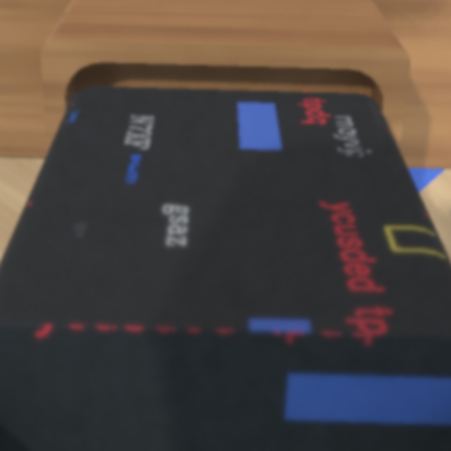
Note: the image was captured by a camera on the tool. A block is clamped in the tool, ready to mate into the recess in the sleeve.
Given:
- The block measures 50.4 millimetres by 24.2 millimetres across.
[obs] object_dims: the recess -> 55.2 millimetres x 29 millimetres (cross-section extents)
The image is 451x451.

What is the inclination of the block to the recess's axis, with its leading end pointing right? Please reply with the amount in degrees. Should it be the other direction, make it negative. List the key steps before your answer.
Leading end at (223, 158)
50 mm back along its center line: (225, 351)
If it were straight, that would be at (225, 348)
The difference has a component of 0.4 px left
At about 9.03 px/mm, that's 0.4 / 9.03 = 0.0 mm
Its back end leans asin(0.0 / 50) = 0° that way
So: 0
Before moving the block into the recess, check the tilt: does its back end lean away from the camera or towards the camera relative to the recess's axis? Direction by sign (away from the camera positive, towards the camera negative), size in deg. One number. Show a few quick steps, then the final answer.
If it were straight, the block would be seen about 25° from end-on
It's seen about 25° from end-on
Its back end leans 25 - 25 = 0°
So: 0
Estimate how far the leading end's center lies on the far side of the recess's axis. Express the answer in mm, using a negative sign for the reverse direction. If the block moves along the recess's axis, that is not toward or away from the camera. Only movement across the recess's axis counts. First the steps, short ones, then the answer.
Leading end at (223, 158), recess at (222, 143)
Gap along the axis ≈ 10.9 mm
Pushed straight in, it lands at (223, 131)
Its miss has a component of 11.4 px towards the camera
Scale that way ≈ 5.19 px/mm
Offset = 11.4 / 5.19 = 2.2 mm
So: -2.2
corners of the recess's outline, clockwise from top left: (63, 61), (387, 69), (369, 219), (70, 210)
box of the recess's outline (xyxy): [63, 61, 387, 219]
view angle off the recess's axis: 24 degrees
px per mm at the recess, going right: 5.6
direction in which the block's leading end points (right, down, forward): [0.02, -0.42, 0.91]
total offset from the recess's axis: 2.2 mm
